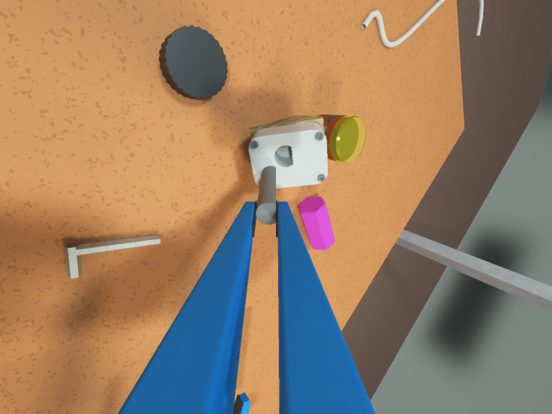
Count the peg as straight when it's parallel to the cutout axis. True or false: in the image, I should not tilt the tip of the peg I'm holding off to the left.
True
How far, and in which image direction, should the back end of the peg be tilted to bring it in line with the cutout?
2° to the left
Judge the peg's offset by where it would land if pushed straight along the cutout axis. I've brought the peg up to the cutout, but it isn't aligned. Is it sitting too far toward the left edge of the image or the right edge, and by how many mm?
The left edge, 10.5 mm
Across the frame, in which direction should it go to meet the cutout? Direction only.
right
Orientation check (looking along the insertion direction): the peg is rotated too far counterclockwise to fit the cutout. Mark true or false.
False
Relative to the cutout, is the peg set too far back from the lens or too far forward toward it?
Too far back from the lens, 16.6 mm.
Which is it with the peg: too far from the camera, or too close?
Too far from the camera, 16.6 mm.
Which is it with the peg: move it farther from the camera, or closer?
Move it closer to the camera, 16.6 mm.
